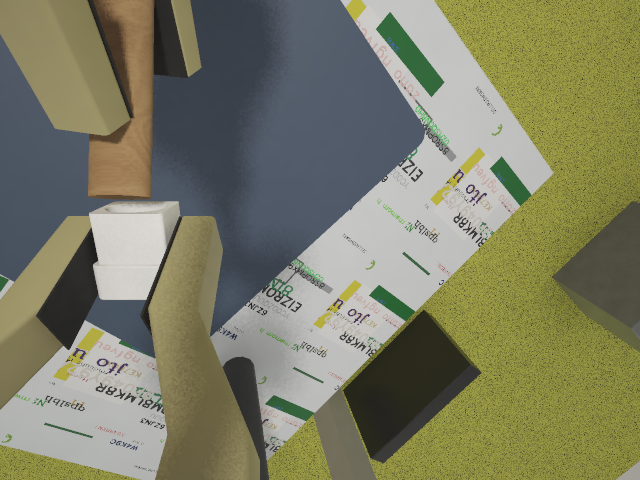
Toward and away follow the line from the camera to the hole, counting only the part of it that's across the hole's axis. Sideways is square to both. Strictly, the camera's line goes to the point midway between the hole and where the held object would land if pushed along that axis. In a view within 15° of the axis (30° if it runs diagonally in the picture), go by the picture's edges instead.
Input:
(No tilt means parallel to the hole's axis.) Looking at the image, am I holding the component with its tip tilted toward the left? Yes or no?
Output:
Yes

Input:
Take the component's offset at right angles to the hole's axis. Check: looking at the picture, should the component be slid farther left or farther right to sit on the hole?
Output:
Farther right

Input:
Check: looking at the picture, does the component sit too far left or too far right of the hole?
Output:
Too far left

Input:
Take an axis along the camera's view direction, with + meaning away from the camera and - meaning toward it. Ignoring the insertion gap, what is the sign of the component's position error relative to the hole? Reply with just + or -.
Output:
-

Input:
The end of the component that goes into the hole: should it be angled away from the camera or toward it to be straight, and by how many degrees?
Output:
Away from the camera, 17°

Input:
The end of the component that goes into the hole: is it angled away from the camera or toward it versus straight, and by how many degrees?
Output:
Toward the camera, 17°
